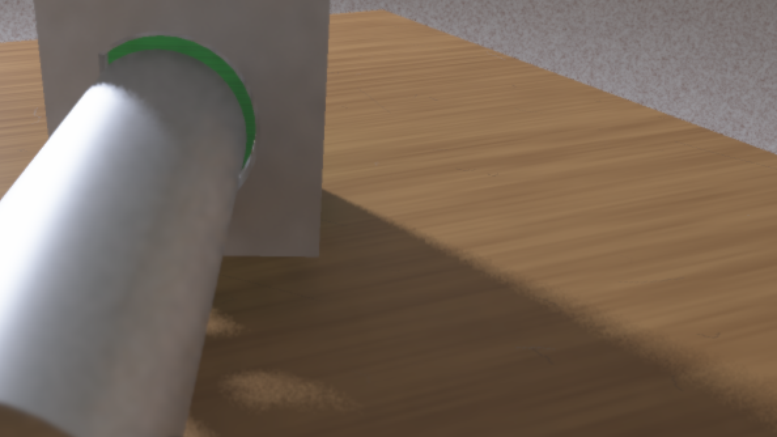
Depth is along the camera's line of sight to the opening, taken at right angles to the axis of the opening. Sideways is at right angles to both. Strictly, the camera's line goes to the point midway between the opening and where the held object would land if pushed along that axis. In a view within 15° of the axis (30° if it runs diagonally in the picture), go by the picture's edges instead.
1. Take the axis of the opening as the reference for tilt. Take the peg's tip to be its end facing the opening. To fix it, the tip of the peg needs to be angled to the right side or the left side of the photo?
It needs to be angled to the left side.

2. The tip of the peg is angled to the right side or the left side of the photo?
It is angled to the right side.

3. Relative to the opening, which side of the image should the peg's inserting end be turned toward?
Left
